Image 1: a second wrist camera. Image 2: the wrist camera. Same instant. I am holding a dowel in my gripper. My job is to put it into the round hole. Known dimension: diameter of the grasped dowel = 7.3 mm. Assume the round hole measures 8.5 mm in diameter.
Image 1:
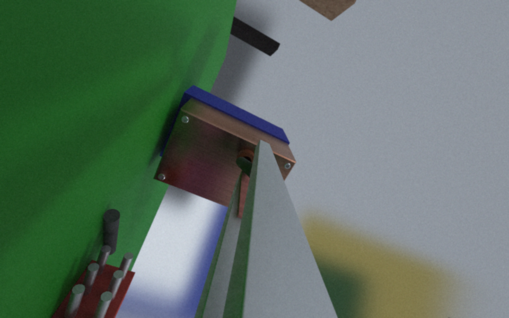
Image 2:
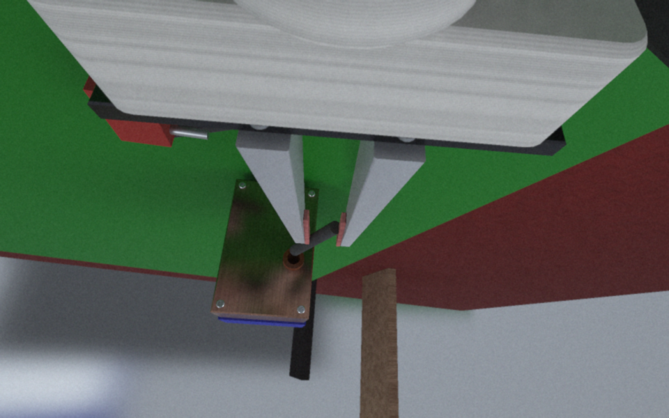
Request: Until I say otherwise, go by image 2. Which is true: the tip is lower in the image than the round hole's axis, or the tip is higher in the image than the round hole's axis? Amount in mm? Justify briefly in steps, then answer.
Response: Tip at (294, 250), round hole at (293, 258)
Gap along the axis ≈ 4.7 mm
Pushed straight in, it lands at (294, 252)
Its miss has a component of 6.0 px toward the top of the picture
Scale that way ≈ 1.46 px/mm
Offset = 6.0 / 1.46 = 4.1 mm
=> higher, 4.1 mm
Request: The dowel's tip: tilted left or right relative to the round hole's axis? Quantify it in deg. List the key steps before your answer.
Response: Tip at (294, 250)
50 mm back along its center line: (331, 229)
If it were straight, that would be at (299, 225)
The difference has a component of 32.3 px right
At about 1.89 px/mm, that's 32.3 / 1.89 = 17.1 mm
Its rear end leans asin(17.1 / 50) = 20° that way, so its tip points left
=> left, 20 deg
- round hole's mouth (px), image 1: (245, 161)
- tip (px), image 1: (240, 161)
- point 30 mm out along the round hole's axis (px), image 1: (246, 181)
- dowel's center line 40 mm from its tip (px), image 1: (250, 169)
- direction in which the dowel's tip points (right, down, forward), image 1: [-0.20, -0.11, 0.97]
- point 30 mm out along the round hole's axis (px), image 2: (296, 245)
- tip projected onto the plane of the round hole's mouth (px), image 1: (240, 159)
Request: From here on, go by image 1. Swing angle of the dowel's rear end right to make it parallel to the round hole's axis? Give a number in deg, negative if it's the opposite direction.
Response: -9
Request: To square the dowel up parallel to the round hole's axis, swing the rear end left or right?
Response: left
